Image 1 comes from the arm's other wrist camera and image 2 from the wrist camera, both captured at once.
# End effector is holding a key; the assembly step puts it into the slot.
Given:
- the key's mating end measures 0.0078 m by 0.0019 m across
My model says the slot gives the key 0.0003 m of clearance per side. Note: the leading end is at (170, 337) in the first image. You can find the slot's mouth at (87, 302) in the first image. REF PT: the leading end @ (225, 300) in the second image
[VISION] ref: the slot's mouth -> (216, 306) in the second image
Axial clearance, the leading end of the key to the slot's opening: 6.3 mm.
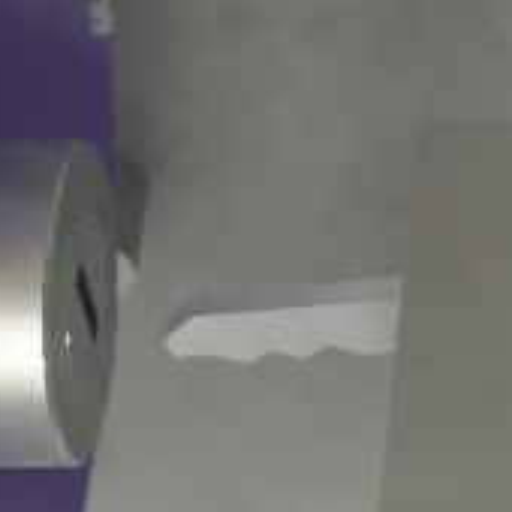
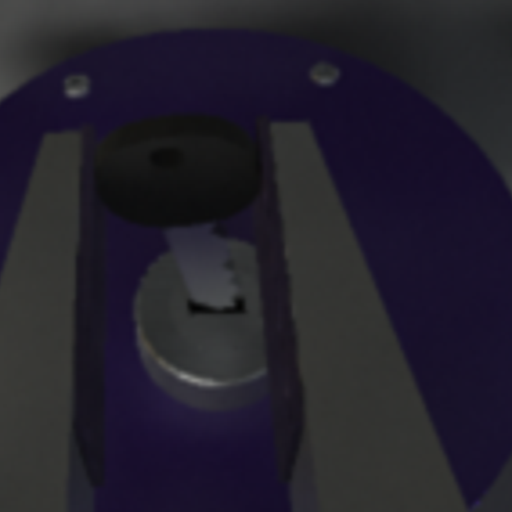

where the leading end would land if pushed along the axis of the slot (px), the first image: (84, 336)
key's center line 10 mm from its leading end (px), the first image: (302, 326)
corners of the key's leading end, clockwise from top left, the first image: (166, 317), (176, 334), (173, 356), (163, 340)
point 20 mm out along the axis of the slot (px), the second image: (218, 235)
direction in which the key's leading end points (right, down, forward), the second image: [0.25, 0.56, 0.79]
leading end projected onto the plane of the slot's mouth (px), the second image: (224, 320)
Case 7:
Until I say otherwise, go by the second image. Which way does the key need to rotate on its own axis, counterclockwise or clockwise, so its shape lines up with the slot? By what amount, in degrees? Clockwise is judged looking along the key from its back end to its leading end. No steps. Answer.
0.0 deg
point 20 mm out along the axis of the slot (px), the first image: (357, 305)
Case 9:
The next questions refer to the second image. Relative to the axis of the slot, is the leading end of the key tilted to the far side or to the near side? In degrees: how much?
1.4 deg to the far side
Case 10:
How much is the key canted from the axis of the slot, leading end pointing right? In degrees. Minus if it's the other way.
10.4
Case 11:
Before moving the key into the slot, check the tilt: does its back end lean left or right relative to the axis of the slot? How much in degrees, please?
10.4 deg left
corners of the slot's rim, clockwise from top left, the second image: (187, 299), (244, 297), (246, 312), (188, 314)
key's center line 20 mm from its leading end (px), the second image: (198, 229)
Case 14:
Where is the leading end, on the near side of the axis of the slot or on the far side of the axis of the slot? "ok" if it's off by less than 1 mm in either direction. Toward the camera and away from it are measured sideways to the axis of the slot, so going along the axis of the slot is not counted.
near side
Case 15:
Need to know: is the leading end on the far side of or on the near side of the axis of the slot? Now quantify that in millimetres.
2.3 mm to the near side
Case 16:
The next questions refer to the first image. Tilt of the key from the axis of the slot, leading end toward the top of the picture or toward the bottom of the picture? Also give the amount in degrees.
5.2 deg down
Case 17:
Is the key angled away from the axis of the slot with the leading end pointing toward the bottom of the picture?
yes
